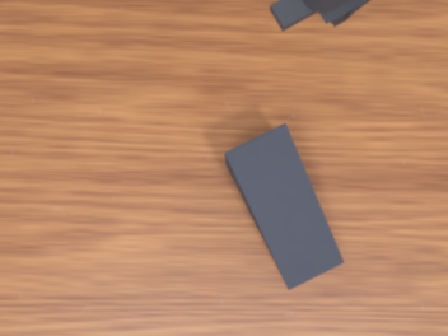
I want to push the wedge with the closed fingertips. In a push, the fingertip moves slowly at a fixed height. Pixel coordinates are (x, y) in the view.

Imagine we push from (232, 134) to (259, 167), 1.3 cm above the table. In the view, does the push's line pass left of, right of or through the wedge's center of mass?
Through it

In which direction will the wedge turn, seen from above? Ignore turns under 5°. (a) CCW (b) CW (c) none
c
